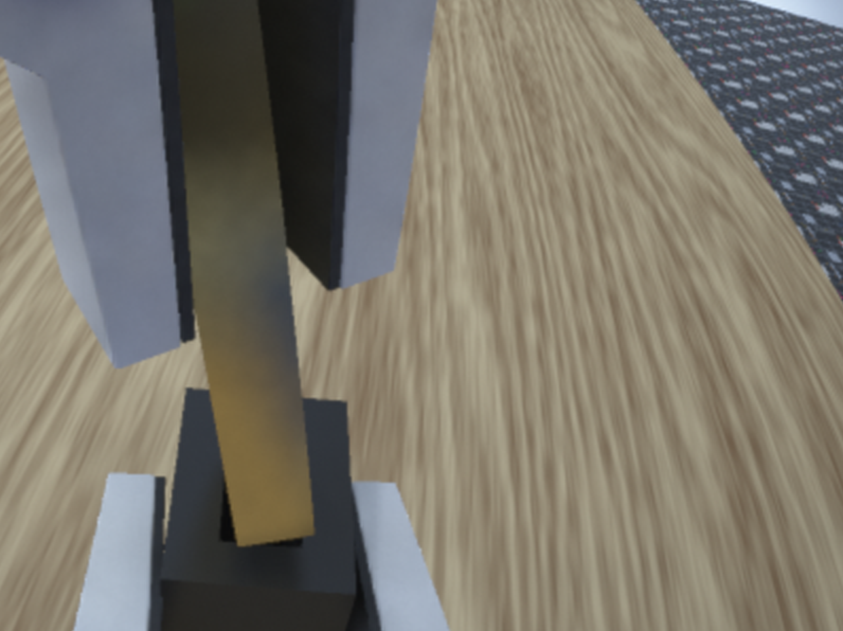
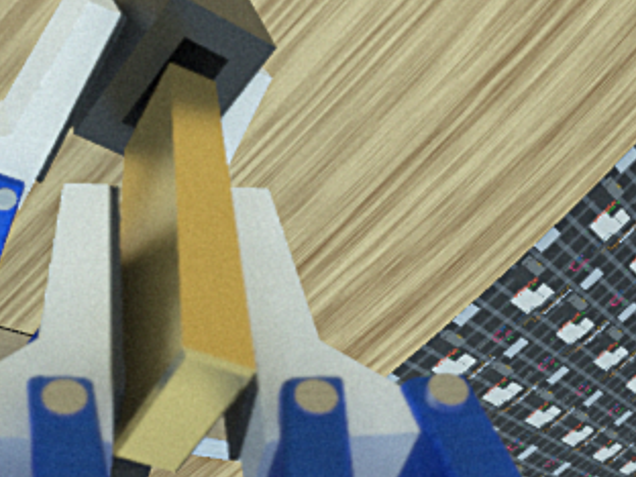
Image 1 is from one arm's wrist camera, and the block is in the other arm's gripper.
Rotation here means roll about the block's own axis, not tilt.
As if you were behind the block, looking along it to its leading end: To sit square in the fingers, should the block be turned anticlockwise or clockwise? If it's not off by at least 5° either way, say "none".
Anticlockwise
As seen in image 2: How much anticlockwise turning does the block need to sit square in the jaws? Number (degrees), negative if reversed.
21.1
